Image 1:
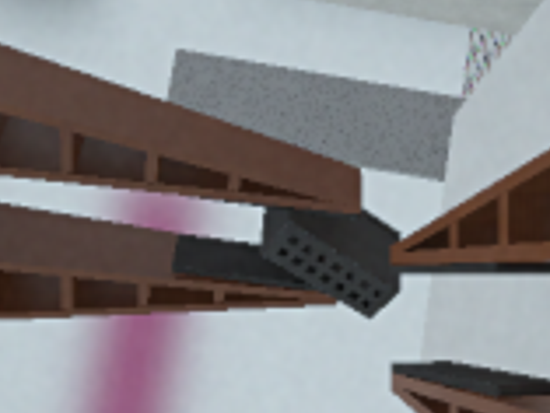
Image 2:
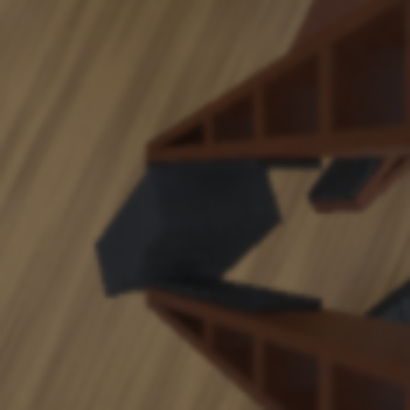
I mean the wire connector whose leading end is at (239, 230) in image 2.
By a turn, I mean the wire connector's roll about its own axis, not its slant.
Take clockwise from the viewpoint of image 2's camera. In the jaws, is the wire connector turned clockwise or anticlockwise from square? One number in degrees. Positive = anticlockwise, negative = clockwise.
28

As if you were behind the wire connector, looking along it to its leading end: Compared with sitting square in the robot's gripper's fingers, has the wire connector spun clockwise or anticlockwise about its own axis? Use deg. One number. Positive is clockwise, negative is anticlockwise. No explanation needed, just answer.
-28
